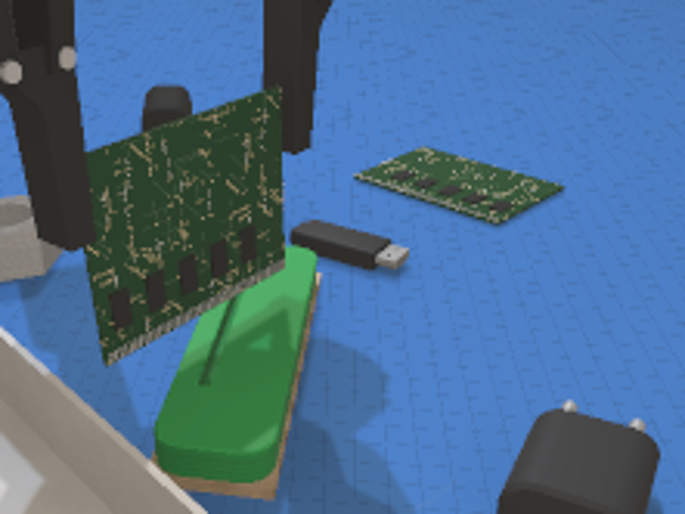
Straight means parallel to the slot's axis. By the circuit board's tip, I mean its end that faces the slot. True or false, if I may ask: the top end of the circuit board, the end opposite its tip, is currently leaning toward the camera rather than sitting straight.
False

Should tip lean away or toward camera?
away

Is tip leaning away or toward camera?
toward

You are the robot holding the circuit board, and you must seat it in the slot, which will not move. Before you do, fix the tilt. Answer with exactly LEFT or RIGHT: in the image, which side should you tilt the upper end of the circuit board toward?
RIGHT

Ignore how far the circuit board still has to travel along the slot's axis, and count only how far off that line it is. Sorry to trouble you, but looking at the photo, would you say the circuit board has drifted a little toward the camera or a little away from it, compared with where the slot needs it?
toward

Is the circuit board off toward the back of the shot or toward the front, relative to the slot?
Toward the front

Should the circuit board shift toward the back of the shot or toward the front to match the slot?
Toward the back

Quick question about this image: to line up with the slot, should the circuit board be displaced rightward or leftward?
It should be displaced rightward.

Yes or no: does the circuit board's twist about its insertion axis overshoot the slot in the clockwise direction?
Yes

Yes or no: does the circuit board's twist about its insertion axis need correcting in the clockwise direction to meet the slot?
No

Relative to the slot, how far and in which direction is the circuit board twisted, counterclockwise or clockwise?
It's twisted 31° clockwise.
